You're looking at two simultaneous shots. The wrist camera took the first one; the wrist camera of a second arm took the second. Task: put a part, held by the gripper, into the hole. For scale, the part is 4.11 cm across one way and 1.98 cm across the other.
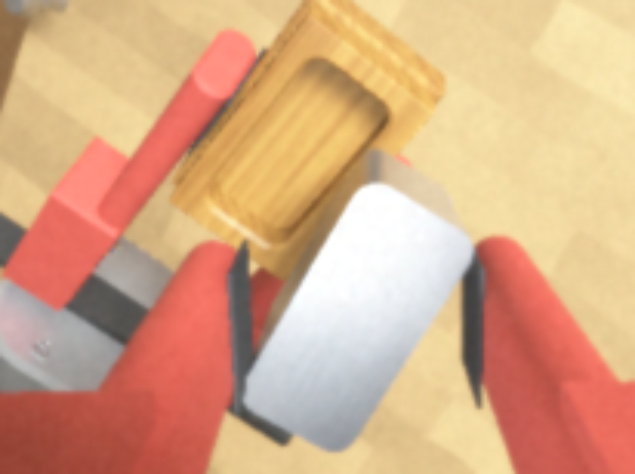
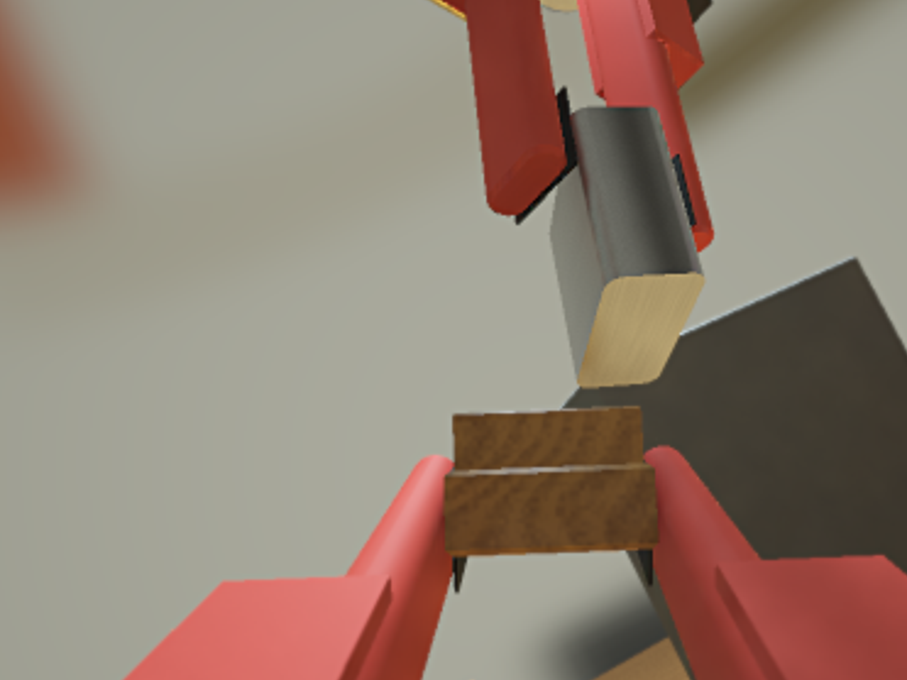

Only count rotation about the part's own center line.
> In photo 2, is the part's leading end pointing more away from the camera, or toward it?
Toward
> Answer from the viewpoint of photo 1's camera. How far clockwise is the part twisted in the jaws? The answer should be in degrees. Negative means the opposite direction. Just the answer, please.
31.5
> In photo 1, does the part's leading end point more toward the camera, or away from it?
Away
